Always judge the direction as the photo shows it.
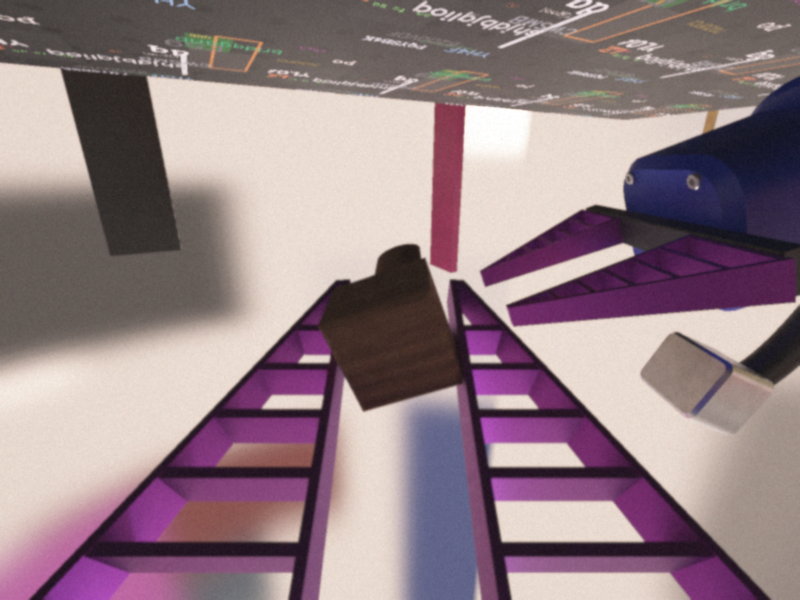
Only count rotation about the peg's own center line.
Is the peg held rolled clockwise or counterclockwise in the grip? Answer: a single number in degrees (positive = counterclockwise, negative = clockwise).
20
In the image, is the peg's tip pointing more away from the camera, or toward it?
away
